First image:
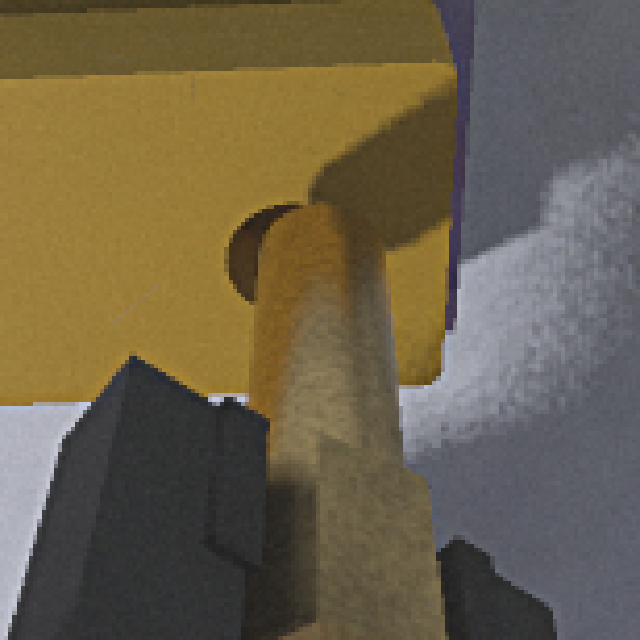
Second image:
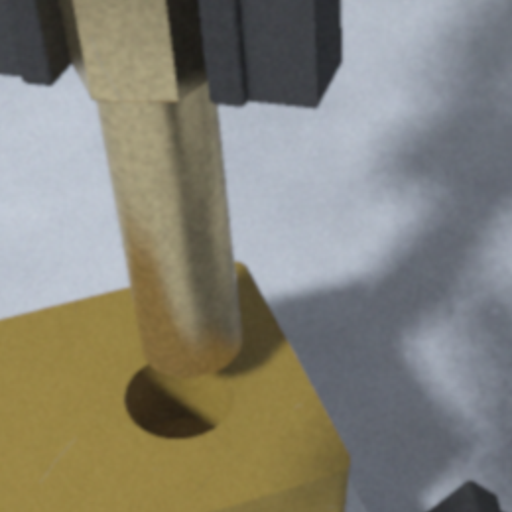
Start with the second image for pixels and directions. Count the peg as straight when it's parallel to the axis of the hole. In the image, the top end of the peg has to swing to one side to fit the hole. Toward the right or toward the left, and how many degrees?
Toward the right, 4°
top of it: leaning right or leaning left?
left
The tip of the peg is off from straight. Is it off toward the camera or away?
toward
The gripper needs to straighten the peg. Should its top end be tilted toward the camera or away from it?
toward
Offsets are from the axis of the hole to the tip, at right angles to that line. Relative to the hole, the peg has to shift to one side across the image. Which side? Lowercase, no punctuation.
left
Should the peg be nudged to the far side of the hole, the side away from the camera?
No
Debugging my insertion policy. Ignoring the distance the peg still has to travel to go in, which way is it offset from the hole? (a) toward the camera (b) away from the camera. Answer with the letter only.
b
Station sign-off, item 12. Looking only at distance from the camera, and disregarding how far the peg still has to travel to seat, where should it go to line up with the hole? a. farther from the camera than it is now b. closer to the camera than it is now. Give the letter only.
b
